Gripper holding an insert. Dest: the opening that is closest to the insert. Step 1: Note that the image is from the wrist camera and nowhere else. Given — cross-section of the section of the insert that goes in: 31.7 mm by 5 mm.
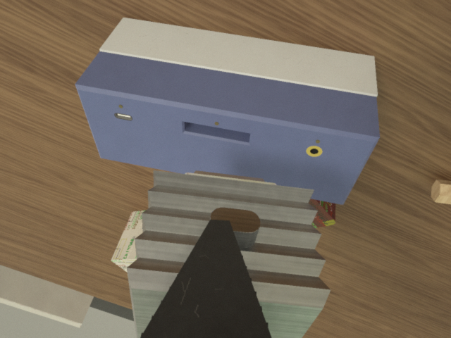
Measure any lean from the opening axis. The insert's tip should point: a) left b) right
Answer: b
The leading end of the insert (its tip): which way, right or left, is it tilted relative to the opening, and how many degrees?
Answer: Left, 7°
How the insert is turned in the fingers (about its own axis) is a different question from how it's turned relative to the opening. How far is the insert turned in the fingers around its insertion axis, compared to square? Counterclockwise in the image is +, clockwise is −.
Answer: -6°
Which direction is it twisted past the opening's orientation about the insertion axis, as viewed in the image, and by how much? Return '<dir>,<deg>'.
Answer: clockwise,4
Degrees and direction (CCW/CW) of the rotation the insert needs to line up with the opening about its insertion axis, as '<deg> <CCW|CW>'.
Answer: 4 CCW
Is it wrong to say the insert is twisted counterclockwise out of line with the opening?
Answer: Yes
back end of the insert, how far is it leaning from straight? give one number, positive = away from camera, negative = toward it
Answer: -8°
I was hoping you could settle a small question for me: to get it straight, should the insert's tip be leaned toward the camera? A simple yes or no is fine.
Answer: Yes
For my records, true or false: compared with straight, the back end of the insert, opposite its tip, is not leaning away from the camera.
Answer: True
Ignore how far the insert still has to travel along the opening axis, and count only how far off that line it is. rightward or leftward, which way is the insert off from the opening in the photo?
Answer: rightward
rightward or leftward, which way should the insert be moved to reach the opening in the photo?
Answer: leftward
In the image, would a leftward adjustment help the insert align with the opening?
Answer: Yes
